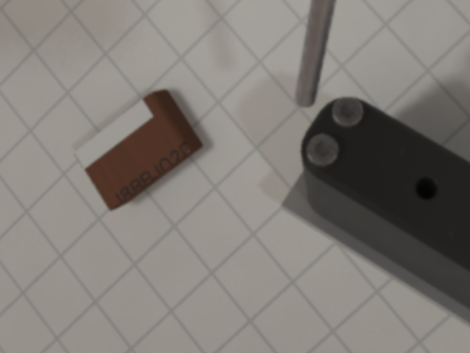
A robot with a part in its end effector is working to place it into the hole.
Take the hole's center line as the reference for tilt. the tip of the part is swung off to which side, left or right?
left

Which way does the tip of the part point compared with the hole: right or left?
Left

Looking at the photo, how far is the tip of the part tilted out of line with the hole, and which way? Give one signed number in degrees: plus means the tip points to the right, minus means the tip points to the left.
-6°

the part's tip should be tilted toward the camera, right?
no

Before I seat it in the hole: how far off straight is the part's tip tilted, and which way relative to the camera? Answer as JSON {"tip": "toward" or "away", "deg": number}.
{"tip": "toward", "deg": 14}

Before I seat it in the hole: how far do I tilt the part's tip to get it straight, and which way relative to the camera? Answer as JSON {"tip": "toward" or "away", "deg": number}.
{"tip": "away", "deg": 14}

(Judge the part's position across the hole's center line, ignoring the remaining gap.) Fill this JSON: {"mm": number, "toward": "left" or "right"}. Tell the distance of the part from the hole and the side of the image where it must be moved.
{"mm": 25.8, "toward": "right"}

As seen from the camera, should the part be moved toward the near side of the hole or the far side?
near

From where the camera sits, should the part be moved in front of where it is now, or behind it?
in front
